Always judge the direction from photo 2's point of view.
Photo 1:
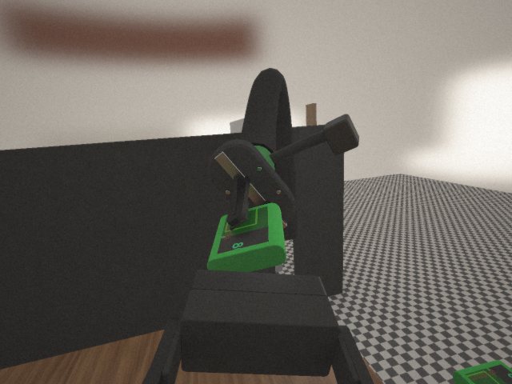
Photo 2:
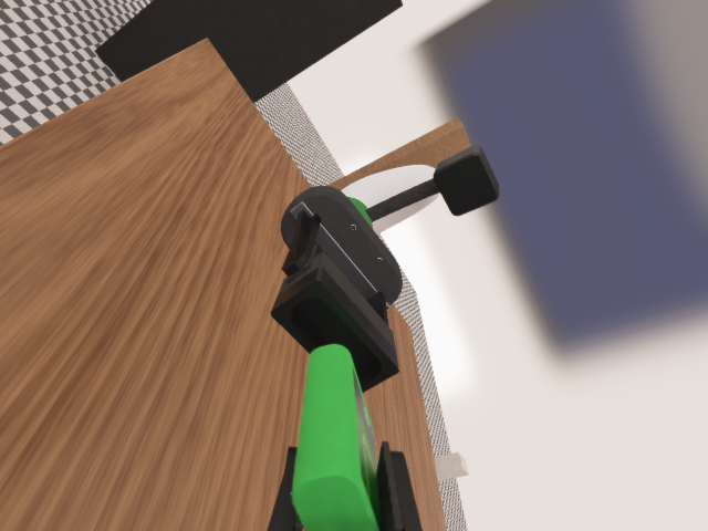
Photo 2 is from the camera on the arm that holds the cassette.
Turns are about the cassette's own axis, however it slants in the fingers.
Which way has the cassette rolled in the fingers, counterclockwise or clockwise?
Counterclockwise
